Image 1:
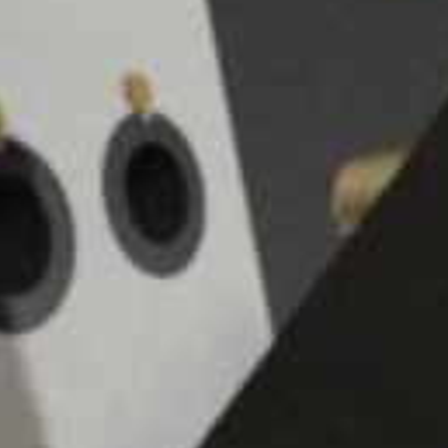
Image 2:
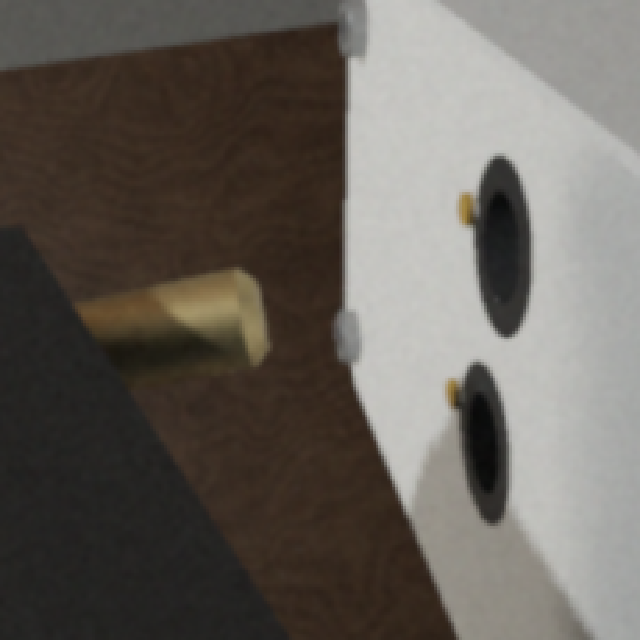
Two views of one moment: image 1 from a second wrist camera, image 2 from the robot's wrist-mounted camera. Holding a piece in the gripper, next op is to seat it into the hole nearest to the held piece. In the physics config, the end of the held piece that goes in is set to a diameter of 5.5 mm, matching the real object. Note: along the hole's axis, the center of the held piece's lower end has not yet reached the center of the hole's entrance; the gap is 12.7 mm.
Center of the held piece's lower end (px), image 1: [356, 212]
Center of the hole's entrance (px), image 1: [156, 193]
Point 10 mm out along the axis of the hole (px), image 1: [315, 172]
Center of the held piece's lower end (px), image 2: [261, 315]
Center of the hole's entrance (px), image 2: [501, 247]
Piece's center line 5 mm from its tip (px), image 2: [169, 333]
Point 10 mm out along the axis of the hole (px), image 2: [306, 268]
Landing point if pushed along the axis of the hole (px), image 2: [512, 290]
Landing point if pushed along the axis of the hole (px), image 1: [149, 237]
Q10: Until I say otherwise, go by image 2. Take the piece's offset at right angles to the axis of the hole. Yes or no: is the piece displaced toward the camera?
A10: Yes
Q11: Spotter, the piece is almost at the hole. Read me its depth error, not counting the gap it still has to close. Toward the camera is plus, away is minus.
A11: +1.4 mm
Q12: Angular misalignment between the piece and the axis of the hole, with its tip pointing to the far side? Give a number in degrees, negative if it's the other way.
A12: -9.8
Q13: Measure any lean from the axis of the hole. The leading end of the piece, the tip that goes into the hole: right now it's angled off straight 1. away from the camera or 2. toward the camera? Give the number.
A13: 2
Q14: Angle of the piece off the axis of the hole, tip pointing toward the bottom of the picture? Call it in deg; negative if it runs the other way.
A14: -5.8
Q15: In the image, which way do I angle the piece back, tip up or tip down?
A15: Tip down
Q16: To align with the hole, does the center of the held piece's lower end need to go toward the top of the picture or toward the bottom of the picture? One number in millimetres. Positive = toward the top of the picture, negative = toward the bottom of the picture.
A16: 2.3
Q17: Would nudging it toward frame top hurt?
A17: No
